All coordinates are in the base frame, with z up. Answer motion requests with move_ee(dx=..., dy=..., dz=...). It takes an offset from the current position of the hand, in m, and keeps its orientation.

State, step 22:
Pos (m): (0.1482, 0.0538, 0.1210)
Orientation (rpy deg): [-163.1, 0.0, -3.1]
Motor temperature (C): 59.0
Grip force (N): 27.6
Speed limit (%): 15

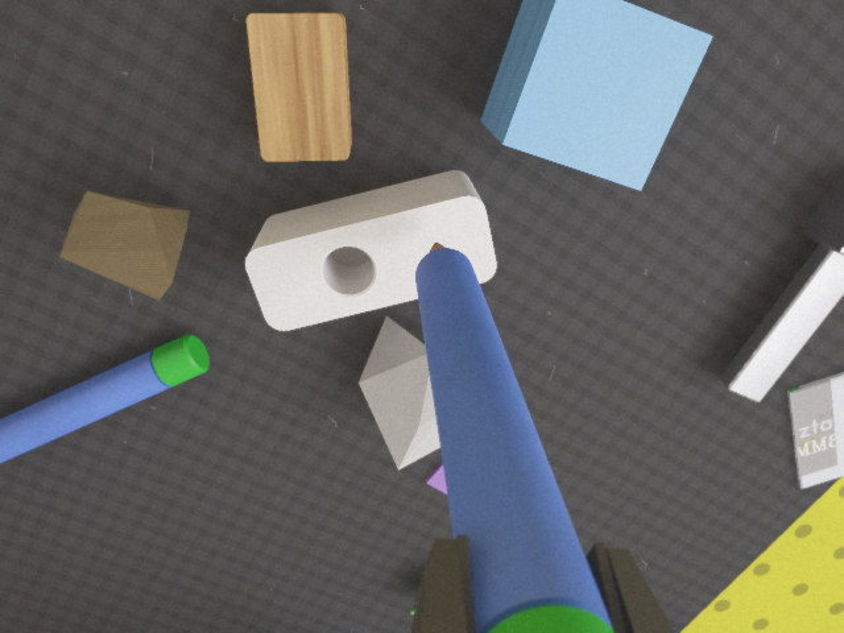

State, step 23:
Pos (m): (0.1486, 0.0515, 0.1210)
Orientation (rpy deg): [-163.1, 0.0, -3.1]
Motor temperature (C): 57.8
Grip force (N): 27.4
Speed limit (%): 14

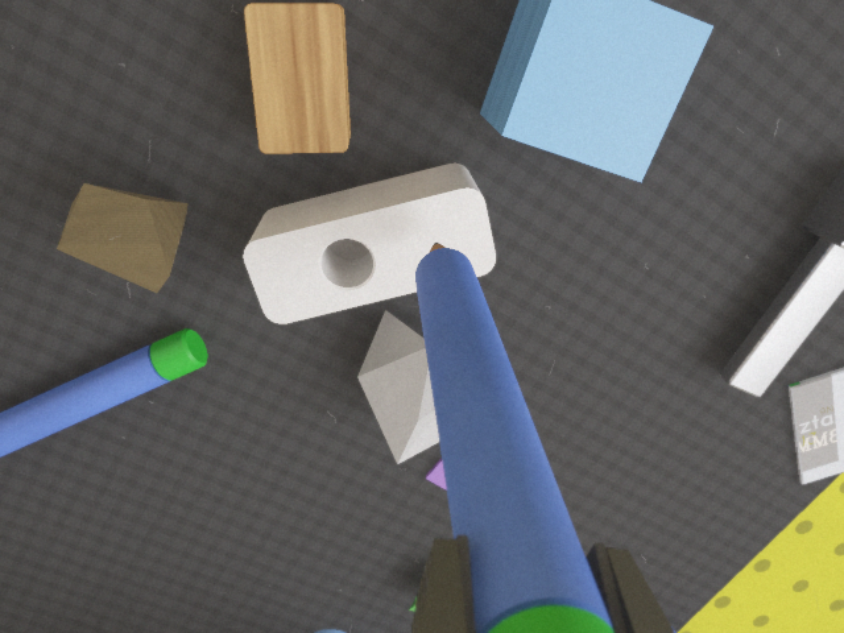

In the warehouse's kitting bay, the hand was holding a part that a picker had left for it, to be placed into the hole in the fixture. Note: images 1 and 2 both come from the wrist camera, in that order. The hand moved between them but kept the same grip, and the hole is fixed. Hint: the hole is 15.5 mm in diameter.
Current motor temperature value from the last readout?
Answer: 57.8 C

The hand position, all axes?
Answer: (0.1486, 0.0515, 0.1210)

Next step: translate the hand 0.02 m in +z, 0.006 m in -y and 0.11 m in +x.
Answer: move_ee(dx=0.1100, dy=-0.0060, dz=0.0200)
